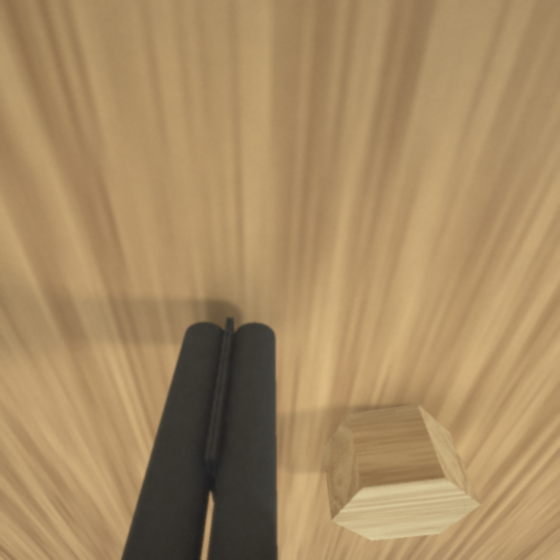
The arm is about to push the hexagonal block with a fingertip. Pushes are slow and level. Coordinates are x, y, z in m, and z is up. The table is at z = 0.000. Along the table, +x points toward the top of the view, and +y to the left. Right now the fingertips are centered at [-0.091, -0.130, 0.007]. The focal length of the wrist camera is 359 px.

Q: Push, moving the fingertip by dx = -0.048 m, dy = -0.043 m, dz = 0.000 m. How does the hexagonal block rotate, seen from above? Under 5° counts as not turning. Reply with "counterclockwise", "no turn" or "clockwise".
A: no turn

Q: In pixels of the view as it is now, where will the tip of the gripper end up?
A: [365, 437]

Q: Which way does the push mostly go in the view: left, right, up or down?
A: right

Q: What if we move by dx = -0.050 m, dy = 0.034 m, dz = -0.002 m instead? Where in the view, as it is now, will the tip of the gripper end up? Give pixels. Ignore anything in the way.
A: [146, 439]

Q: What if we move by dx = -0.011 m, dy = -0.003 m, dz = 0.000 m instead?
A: [243, 367]

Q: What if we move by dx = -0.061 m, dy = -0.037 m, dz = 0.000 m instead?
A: [344, 456]
